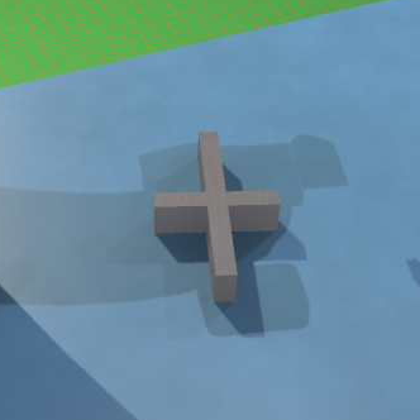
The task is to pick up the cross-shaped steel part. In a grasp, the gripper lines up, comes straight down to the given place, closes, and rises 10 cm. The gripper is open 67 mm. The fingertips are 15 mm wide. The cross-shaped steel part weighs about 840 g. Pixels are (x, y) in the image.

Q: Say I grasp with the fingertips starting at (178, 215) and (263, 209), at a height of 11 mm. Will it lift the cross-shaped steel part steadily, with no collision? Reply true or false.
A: false
